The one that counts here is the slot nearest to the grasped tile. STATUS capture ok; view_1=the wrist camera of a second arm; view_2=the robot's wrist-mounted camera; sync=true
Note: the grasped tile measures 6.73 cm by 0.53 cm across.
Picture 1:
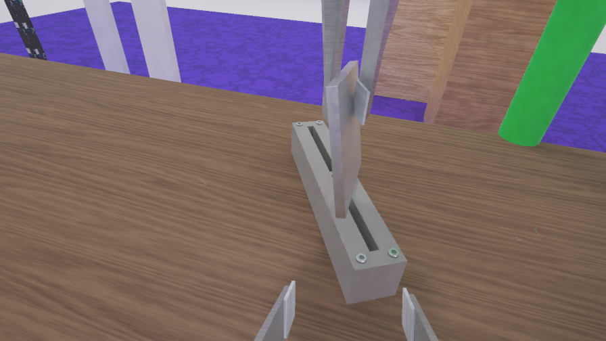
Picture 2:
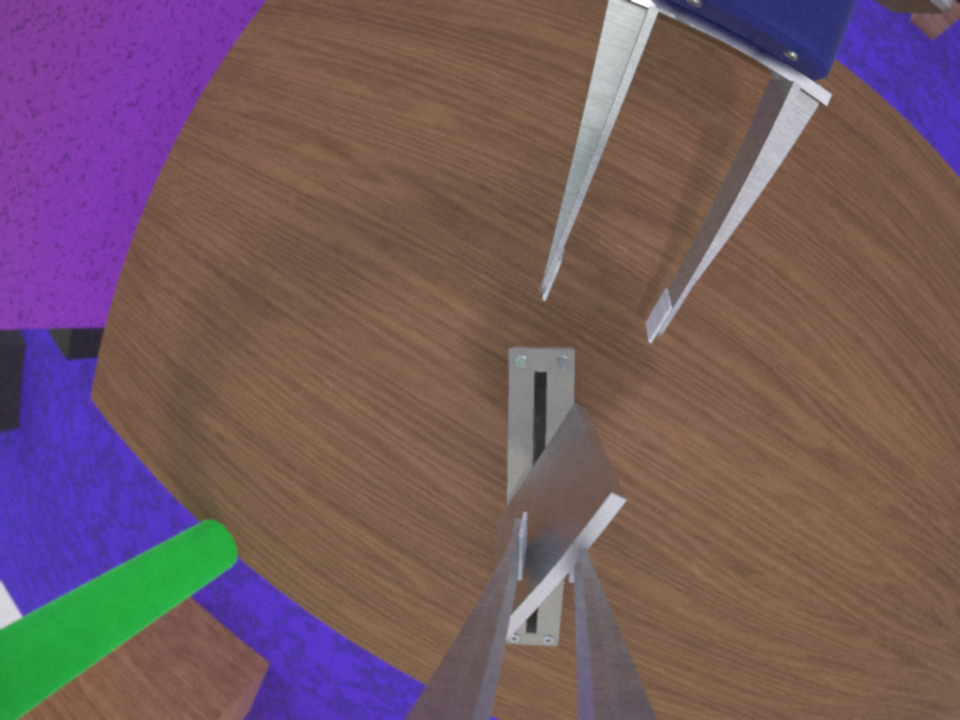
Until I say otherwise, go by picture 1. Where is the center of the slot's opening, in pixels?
x=352, y=207
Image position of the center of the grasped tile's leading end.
x=350, y=186
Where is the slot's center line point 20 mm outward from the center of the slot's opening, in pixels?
x=357, y=181
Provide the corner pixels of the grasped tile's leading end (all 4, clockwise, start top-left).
x=353, y=162, x=361, y=162, x=345, y=218, x=335, y=218
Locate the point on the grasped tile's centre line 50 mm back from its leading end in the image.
x=346, y=107
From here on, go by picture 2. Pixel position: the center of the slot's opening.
x=539, y=446
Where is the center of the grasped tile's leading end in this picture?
x=538, y=469
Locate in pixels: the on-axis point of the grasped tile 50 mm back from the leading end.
x=547, y=541
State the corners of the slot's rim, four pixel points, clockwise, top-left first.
x=534, y=371, x=546, y=371, x=542, y=515, x=530, y=515
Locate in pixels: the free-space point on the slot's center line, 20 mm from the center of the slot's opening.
x=537, y=459
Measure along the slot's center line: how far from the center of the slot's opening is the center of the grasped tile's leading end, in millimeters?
10.7 mm
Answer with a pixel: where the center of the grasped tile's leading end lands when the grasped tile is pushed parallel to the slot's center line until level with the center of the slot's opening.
x=539, y=462
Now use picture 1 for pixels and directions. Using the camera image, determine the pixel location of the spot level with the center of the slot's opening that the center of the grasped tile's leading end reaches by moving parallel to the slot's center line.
x=348, y=199
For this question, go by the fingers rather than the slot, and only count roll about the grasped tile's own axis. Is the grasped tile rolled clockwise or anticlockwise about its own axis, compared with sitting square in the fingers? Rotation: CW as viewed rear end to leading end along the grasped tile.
clockwise
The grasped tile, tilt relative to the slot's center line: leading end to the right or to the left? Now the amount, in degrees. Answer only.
right, 11°
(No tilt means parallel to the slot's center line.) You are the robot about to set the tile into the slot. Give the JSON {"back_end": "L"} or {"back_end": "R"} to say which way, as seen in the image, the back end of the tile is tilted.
{"back_end": "L"}
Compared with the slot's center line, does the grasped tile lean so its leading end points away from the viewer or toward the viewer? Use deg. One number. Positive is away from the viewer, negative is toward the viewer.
-7
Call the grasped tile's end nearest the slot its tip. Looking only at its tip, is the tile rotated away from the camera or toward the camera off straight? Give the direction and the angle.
Toward the camera, 7°
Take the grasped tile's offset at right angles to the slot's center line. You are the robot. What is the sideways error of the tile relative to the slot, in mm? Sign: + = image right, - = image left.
-3.5 mm
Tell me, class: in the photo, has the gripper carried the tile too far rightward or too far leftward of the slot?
It has carried it too far leftward.
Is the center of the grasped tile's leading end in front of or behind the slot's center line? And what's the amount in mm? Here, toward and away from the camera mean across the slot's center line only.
behind, 6.5 mm
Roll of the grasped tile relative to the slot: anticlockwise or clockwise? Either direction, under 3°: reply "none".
clockwise
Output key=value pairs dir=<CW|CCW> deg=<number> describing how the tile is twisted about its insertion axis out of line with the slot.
dir=CW deg=29
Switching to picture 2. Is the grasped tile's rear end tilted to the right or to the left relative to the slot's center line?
right
